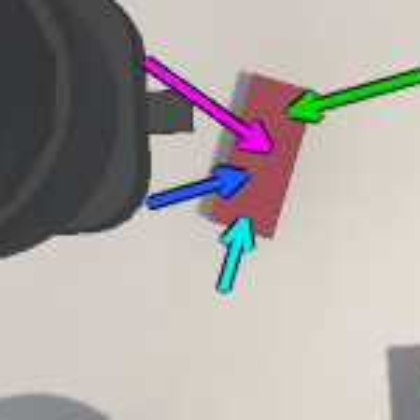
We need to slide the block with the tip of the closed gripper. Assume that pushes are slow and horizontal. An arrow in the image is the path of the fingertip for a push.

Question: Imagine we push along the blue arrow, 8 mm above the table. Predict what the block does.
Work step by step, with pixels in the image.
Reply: The push goes from (150, 202) to (242, 175).
In the image, it goes mostly right.
The center of mass is at (262, 157).
The push's line passes below the center of mass.
Pushing right, below the center of mass, turns it counterclockwise.
Answer: It slides, and turns counterclockwise by about 25° (seen from above).
